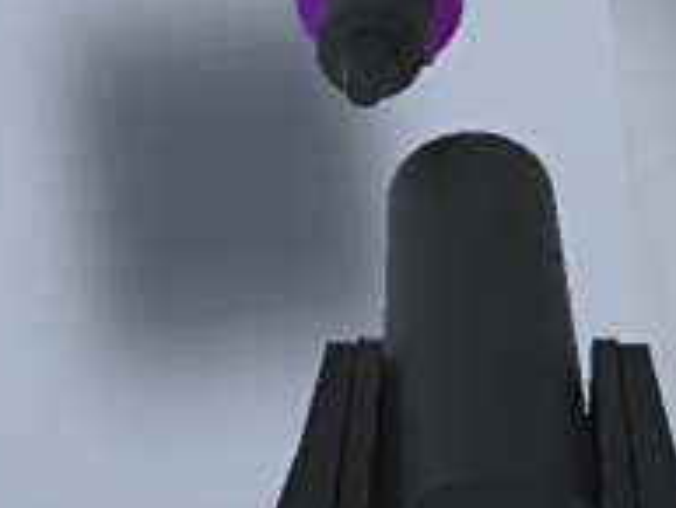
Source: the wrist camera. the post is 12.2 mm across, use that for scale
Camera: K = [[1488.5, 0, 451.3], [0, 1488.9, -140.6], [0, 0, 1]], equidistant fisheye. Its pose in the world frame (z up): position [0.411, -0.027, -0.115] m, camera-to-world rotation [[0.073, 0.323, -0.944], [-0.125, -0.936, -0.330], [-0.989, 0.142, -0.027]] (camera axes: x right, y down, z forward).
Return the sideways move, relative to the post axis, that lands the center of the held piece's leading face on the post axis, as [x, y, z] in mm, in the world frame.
[-0.8, 13.2, 8.7]

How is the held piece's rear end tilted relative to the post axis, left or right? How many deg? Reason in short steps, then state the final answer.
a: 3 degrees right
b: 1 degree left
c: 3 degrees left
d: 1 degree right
Leading end at (470, 200)
30 mm back along its center line: (483, 397)
If it were straight, that would be at (466, 394)
The difference has a component of 17.0 px right
At about 12.12 px/mm, that's 17.0 / 12.12 = 1.4 mm
Its rear end leans asin(1.4 / 30) = 3° that way, so its leading end points left
=> a

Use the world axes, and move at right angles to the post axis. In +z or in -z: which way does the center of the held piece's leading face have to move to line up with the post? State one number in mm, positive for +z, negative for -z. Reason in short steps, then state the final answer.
Move right ≈ -11.3 mm, along [0.09, -0.21, -0.97]
Move away from the camera ≈ -11.1 mm, along [-0.02, -0.98, 0.21]
z: -11.3 × -0.97 + -11.1 × 0.21 = 8.6 mm
=> +8.6

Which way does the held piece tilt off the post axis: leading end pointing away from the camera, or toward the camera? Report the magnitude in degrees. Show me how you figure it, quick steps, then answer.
Leading end at (470, 200)
30 mm back along its center line: (483, 397)
If it were straight, that would be at (466, 394)
The difference has a component of 2.4 px away from the camera
At about 9.1 px/mm, that's 2.4 / 9.1 = 0.3 mm
Its rear end leans asin(0.3 / 30) = 1° that way, so its leading end points toward the camera
=> toward, 1 degree

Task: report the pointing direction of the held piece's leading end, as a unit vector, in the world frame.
[-1.00, 0.02, -0.05]

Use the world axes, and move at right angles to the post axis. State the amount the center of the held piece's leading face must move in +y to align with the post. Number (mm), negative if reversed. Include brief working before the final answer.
Move right ≈ -11.3 mm, along [0.09, -0.21, -0.97]
Move away from the camera ≈ -11.1 mm, along [-0.02, -0.98, 0.21]
y: -11.3 × -0.21 + -11.1 × -0.98 = 13.3 mm
=> +13.3

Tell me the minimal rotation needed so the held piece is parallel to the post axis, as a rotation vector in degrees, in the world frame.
[0, -3, 1]

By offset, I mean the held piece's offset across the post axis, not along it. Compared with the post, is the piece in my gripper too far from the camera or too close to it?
It's too far from the camera.

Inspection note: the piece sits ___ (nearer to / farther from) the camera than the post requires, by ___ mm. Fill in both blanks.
Farther from, 11.1 mm

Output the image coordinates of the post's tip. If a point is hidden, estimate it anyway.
(364, 91)

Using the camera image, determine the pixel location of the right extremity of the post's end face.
(383, 93)

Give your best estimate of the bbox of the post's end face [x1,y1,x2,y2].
[345, 74, 383, 107]

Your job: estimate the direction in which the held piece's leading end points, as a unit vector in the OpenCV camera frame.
[-0.02, -0.35, 0.94]

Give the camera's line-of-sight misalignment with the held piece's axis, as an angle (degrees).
34 degrees

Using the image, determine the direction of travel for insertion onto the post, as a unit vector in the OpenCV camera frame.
[0.02, -0.34, 0.94]

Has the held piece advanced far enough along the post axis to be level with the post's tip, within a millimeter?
yes

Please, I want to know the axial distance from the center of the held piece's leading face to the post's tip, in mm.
0.5 mm

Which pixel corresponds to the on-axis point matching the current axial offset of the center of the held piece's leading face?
(363, 94)

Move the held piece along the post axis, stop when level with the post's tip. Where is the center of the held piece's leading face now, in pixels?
(470, 197)
